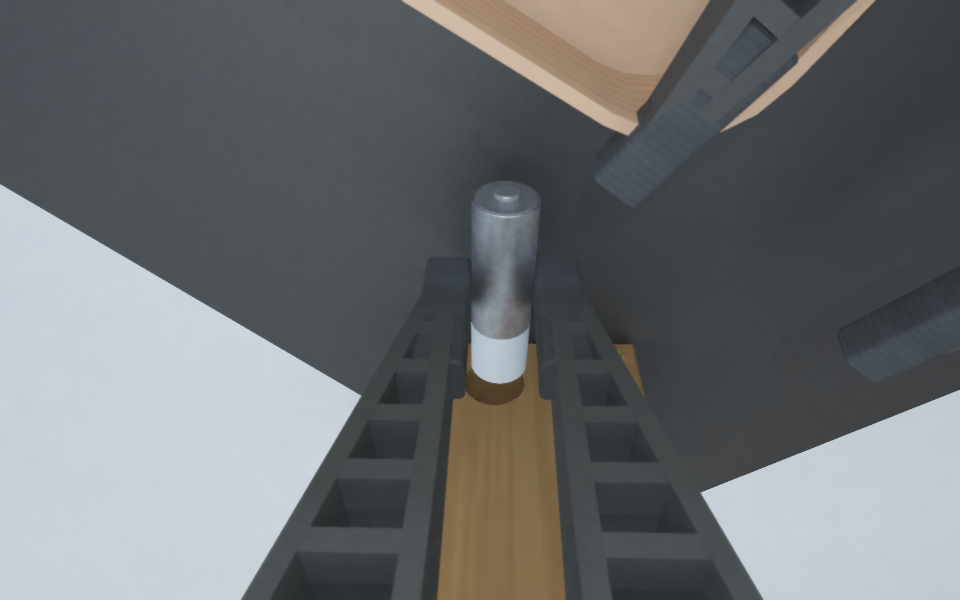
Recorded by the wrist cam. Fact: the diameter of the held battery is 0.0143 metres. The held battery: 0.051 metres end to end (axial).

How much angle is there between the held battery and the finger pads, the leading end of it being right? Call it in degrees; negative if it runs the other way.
-2
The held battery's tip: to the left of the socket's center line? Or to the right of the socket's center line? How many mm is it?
1.2 mm right
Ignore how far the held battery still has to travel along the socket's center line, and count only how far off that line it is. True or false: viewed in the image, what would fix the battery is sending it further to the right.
False
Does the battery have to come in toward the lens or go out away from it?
out
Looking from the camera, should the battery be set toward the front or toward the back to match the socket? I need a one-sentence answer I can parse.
It should be set toward the back.
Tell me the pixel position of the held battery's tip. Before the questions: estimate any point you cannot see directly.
x=498, y=363
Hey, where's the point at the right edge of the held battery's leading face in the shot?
x=526, y=363
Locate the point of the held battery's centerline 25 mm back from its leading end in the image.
x=502, y=290
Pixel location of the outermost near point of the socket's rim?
x=494, y=403
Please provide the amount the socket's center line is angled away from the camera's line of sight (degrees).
40
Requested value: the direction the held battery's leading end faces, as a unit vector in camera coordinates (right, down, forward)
[-0.01, 0.75, 0.66]
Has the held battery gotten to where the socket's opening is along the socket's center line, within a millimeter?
no
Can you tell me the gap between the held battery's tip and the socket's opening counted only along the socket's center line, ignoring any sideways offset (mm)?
9.9
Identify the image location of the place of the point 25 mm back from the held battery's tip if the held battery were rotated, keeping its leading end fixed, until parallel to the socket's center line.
x=498, y=291
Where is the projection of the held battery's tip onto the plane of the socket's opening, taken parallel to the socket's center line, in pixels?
x=498, y=387
